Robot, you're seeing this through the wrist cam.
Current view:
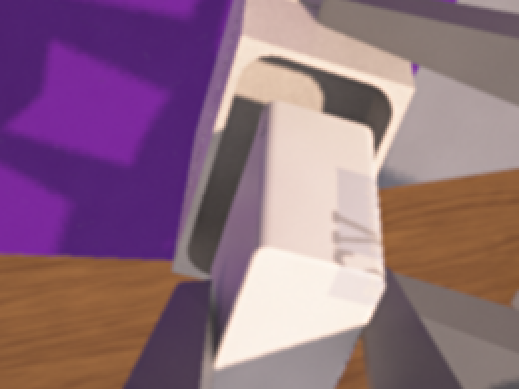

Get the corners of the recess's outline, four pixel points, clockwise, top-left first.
(247, 46), (403, 93), (313, 300), (180, 268)
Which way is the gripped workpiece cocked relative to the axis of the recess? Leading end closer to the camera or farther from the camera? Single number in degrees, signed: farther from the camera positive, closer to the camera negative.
0
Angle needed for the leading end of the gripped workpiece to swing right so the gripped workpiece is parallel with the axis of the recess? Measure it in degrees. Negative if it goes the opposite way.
0
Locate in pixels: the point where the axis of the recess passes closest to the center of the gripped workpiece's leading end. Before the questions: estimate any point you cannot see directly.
(284, 187)
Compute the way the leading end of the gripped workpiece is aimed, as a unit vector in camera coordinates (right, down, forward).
[-0.03, -0.67, 0.74]
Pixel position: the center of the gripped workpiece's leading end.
(287, 206)
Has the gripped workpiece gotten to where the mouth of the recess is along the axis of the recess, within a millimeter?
Yes
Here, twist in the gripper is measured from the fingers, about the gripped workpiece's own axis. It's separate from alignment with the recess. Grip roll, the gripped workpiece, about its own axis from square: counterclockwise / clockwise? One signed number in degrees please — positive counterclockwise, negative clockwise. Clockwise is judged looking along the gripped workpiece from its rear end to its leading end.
-21
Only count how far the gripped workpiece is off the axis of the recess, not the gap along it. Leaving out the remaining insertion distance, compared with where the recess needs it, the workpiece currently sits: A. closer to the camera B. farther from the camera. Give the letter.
B
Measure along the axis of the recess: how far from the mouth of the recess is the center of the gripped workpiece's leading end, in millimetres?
0.2 mm
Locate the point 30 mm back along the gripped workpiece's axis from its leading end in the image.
(282, 324)
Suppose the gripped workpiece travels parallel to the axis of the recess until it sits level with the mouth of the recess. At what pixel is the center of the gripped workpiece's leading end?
(287, 205)
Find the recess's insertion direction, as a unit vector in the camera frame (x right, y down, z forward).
[-0.03, -0.67, 0.74]
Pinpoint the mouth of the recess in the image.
(284, 187)
